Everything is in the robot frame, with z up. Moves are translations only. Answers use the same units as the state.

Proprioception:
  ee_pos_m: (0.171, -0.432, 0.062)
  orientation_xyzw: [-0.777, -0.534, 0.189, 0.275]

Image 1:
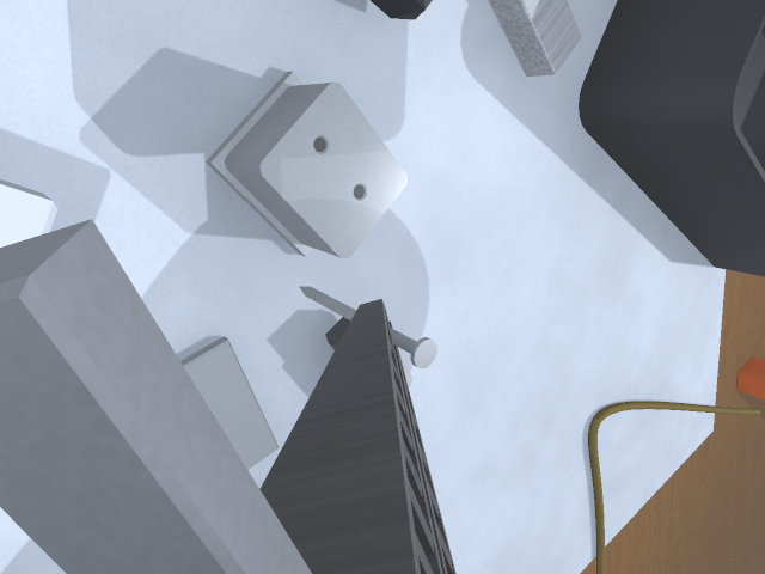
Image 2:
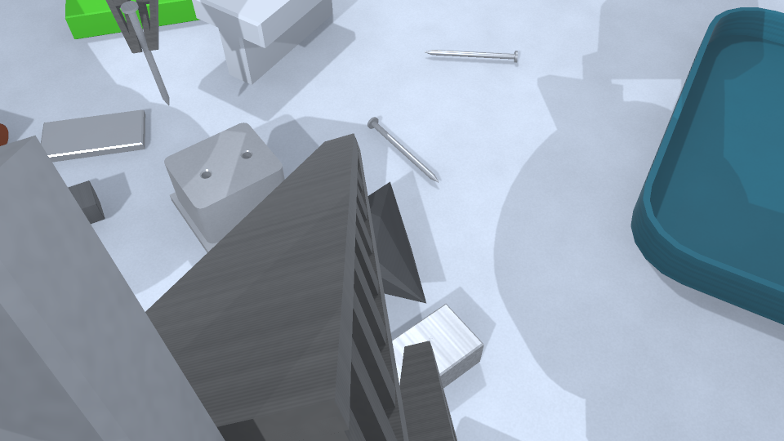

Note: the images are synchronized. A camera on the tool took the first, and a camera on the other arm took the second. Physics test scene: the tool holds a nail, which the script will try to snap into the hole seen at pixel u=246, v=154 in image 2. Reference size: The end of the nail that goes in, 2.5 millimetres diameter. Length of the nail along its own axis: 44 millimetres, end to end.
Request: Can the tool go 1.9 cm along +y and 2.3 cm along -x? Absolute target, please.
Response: (0.148, -0.413, 0.062)
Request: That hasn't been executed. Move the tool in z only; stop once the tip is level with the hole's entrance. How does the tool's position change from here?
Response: (0.000, 0.000, -0.010)
